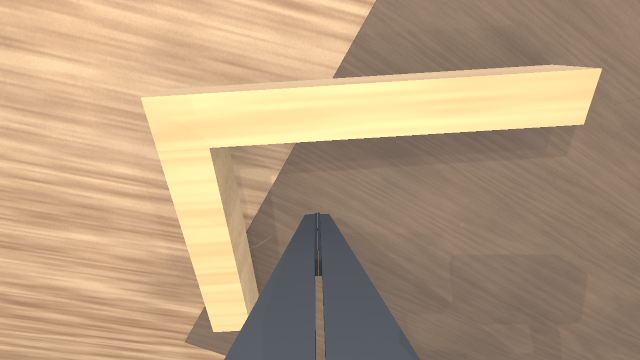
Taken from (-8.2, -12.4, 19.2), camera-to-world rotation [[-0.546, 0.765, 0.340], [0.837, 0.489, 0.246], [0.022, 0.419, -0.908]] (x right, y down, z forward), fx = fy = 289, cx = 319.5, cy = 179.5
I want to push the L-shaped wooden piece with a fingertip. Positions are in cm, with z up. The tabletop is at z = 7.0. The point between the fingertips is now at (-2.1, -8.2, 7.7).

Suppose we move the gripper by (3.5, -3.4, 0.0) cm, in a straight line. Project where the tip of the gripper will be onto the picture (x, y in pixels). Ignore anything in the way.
(217, 239)

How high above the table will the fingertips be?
0.7 cm

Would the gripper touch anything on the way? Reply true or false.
true
